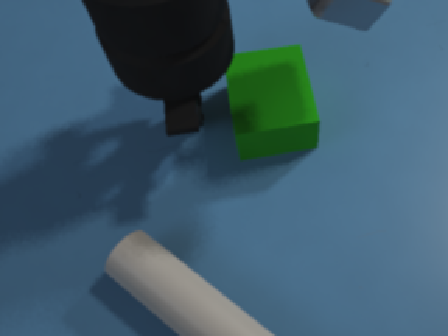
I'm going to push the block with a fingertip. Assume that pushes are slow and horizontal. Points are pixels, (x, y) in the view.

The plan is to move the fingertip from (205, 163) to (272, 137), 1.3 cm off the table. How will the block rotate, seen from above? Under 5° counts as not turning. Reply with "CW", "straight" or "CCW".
CCW
